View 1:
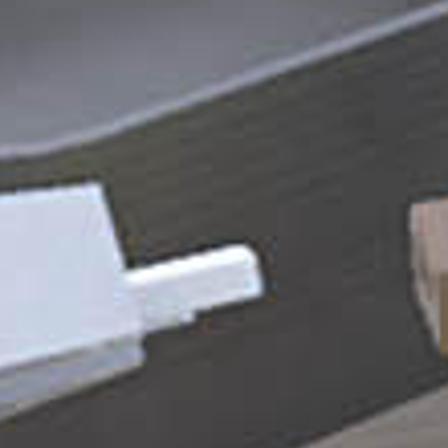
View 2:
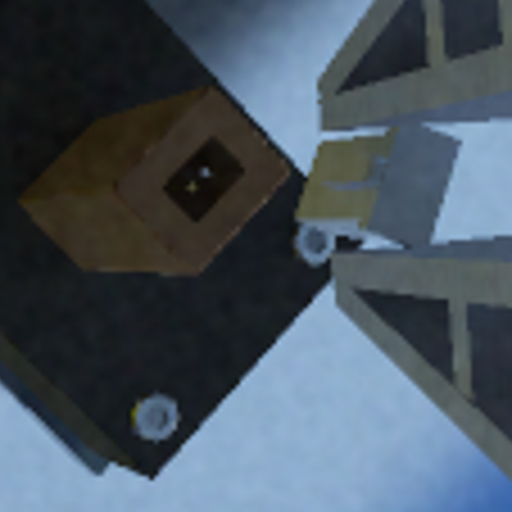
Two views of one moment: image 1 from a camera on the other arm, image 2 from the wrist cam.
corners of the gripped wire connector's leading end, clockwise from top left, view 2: [318, 139], [366, 158], [341, 237], [292, 220]
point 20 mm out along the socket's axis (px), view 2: [287, 167]
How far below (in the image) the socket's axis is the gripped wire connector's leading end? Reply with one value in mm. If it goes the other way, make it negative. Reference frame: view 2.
2.1
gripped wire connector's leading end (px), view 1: [253, 270]
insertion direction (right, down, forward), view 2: [-0.41, 0.09, 0.91]
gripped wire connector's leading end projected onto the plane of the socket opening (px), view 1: [421, 243]
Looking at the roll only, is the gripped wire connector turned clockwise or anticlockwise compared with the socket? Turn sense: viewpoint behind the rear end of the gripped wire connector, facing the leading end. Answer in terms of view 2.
anticlockwise
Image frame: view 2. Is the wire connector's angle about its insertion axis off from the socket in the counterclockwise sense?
Yes.
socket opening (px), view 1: [425, 280]
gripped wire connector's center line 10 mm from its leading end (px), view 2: [375, 186]
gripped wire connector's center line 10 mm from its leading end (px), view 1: [168, 290]
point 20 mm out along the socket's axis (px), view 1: [256, 307]
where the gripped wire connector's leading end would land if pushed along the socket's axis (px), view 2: [243, 197]
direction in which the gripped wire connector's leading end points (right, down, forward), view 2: [-0.34, 0.06, 0.94]
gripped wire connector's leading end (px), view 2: [330, 188]
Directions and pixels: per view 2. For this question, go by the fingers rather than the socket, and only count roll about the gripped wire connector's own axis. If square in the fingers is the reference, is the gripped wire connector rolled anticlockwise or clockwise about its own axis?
clockwise
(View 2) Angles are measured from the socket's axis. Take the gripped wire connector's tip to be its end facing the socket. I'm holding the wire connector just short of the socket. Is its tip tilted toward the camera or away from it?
Away from the camera.
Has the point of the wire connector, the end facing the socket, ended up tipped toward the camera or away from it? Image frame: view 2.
Away from it
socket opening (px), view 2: [204, 179]
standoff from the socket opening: 19.6 mm
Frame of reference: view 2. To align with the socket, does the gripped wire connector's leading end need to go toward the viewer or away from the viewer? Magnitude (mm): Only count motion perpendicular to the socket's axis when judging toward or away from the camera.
3.7 mm toward
